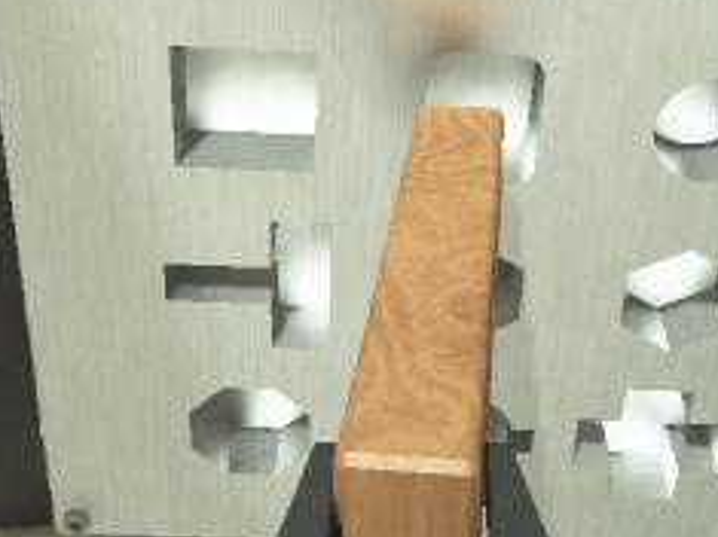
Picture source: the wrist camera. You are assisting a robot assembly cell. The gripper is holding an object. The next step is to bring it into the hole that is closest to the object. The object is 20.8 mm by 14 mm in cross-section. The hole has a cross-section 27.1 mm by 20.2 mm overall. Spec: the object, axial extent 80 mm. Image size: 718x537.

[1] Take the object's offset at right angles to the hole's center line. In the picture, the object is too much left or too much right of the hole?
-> Too much left

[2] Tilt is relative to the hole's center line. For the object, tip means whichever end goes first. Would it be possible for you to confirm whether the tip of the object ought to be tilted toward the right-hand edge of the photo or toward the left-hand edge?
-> It ought to be tilted toward the left-hand edge.

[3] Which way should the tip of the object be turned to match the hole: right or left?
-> Left

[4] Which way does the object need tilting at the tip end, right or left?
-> Left

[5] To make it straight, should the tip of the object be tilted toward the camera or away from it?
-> The tip should be tilted 8° toward the camera.

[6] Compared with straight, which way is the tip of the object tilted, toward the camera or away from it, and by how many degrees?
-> Away from the camera, 8°

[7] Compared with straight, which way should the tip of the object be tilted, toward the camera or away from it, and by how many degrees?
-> Toward the camera, 8°

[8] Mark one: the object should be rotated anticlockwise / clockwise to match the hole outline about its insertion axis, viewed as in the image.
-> clockwise
